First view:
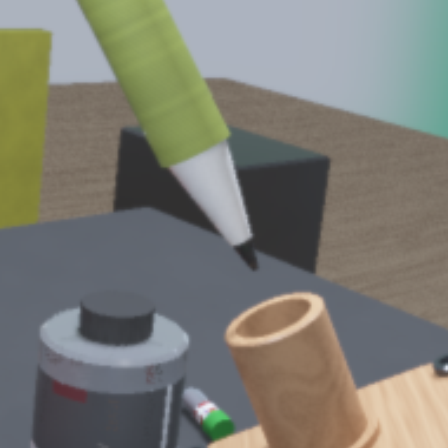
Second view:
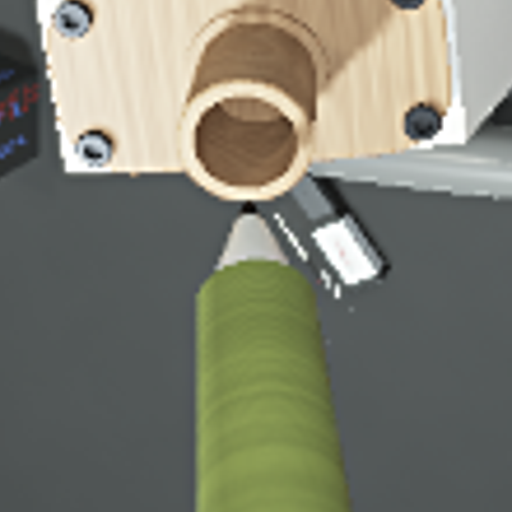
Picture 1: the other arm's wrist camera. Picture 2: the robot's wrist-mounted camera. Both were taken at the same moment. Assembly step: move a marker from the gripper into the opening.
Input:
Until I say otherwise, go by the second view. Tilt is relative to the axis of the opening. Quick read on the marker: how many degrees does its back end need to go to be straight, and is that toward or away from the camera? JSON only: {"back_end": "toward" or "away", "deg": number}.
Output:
{"back_end": "toward", "deg": 1.6}

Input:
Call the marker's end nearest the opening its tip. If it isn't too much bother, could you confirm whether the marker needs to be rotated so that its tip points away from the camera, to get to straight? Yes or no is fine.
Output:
Yes

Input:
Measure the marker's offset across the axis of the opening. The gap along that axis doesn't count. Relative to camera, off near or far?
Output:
Far

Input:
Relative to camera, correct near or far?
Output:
Near

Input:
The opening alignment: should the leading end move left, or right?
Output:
Left

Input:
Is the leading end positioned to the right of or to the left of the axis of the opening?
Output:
Right
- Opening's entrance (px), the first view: (273, 317)
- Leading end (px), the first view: (255, 269)
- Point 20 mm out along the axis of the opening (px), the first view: (235, 220)
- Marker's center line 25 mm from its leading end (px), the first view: (196, 152)
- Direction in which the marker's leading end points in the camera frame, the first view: [0.43, 0.88, 0.18]
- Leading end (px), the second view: (248, 204)
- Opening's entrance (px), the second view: (245, 142)
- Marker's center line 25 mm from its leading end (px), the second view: (256, 304)
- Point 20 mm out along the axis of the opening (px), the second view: (234, 206)
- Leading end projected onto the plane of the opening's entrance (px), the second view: (252, 180)
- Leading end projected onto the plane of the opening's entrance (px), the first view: (270, 306)
